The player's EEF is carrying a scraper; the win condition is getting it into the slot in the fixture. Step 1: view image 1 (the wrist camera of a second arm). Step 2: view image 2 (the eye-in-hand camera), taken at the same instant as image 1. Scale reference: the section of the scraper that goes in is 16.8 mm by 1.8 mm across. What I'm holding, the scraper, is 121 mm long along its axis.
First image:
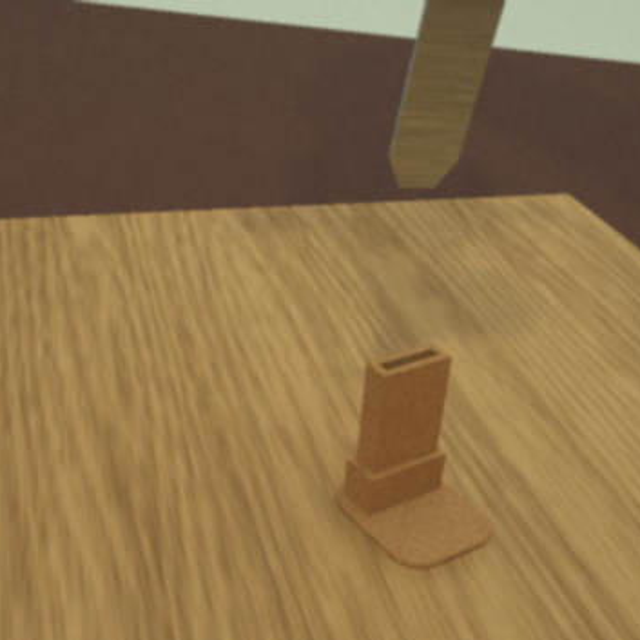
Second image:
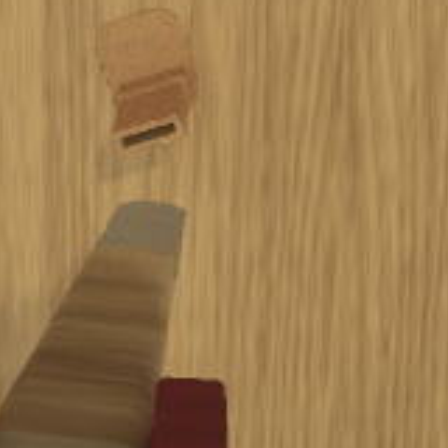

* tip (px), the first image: [415, 186]
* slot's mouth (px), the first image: [409, 358]
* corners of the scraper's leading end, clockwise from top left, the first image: [398, 185], [432, 185], [433, 188], [398, 187]
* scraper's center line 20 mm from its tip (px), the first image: [435, 113]
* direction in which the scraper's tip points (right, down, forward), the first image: [-0.13, 0.65, 0.75]
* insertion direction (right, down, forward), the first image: [-0.05, 0.82, 0.57]
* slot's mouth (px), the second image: [148, 135]
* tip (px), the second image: [154, 203]
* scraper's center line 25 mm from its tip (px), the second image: [146, 228]
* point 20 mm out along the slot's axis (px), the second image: [143, 161]
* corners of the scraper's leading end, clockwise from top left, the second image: [138, 200], [171, 203], [171, 207], [138, 203]
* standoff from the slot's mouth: 50.0 mm
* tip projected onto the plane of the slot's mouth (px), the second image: [164, 129]
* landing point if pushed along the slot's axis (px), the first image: [393, 364]

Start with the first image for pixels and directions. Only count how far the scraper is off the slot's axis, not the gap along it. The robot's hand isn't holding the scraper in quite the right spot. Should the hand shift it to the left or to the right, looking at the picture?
It should shift it to the right.

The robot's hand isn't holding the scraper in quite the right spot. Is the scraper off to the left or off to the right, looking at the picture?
It's off to the left.

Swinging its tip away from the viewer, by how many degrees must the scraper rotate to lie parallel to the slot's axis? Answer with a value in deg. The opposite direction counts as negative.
-14

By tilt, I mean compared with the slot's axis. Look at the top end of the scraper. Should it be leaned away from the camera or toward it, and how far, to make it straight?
Away from the camera, 14 degrees

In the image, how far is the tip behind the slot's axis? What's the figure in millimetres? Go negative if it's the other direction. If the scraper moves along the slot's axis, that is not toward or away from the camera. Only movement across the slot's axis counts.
-4.0

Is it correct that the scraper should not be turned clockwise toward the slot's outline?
Yes

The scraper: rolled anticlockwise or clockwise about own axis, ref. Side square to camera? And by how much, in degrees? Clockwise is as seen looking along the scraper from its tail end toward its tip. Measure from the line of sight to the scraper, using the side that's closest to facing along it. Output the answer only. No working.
23° anticlockwise

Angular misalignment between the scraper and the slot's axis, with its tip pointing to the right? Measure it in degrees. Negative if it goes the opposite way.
-7

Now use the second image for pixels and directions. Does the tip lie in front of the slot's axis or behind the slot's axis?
in front
